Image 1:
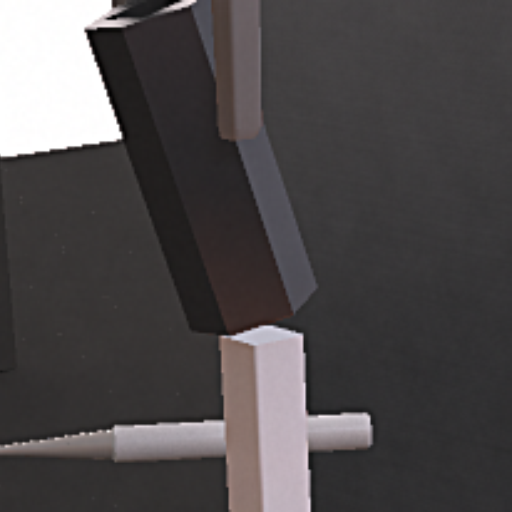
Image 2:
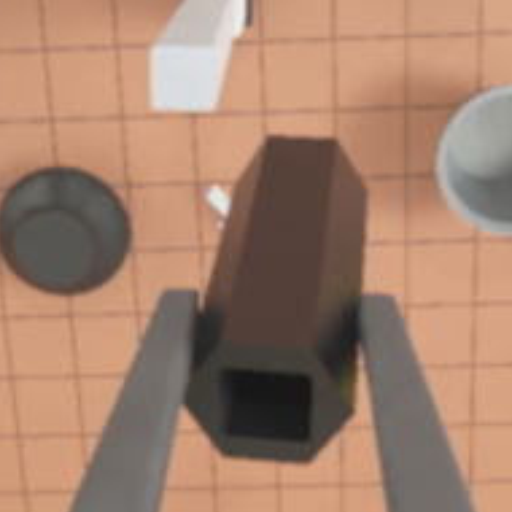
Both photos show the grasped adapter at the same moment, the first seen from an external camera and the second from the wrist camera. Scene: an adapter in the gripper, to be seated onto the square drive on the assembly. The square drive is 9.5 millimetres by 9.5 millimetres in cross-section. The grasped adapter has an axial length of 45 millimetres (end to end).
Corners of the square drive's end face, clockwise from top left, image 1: [217, 334], [267, 324], [304, 335], [254, 345]
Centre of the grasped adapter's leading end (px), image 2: [301, 186]
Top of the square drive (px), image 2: [183, 78]
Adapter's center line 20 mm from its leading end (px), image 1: [210, 180]

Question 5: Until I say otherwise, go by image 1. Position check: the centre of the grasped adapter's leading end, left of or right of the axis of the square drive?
Left

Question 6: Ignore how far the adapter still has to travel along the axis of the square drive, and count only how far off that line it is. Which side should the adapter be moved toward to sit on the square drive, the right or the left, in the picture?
right

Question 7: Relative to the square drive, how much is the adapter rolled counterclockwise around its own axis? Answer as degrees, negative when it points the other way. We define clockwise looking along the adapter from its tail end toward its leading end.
0.0

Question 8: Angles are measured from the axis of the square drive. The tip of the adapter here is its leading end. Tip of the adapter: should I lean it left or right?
Left.

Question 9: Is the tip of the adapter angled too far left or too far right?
Too far right
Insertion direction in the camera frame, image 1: [0.00, 0.94, 0.34]

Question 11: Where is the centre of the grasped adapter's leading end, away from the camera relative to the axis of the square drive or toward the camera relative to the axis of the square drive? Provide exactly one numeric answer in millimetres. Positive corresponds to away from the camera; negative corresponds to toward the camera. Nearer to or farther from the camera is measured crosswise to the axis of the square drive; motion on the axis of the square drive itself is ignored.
-22.2

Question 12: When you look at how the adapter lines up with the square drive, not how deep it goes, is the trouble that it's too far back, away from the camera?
No
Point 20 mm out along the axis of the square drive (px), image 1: [255, 205]
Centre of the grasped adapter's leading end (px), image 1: [255, 311]
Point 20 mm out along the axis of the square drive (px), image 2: [170, 107]
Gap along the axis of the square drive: 8.9 mm
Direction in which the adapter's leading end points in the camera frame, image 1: [0.26, 0.87, 0.42]
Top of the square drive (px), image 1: [261, 334]
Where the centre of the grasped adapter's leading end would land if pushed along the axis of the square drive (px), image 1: [257, 371]
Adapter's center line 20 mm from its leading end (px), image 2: [288, 267]
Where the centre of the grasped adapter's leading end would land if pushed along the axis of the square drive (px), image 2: [299, 169]

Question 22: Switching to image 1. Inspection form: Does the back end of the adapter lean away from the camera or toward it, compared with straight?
The back end leans 4.1° toward the camera.

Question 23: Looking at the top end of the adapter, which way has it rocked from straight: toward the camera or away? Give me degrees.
Toward the camera, 4.1°

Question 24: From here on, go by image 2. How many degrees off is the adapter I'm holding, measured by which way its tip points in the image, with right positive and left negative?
5.9°

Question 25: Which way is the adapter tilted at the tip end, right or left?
Right

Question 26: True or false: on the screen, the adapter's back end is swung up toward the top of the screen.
False

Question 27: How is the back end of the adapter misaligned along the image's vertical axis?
Tilted down
